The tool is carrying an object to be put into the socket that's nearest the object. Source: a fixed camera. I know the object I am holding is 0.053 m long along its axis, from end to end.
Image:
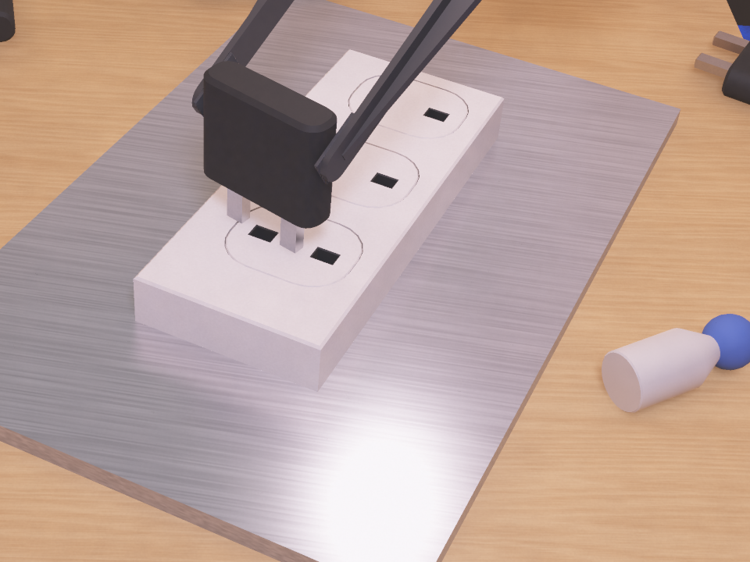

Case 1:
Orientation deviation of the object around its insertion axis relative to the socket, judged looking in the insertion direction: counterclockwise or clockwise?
clockwise
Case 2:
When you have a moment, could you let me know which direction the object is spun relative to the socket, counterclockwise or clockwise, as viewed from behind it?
Clockwise
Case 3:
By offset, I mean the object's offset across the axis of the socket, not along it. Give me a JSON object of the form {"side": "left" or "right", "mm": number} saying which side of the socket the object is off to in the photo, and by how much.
{"side": "left", "mm": 9}
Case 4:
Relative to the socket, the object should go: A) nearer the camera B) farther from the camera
A
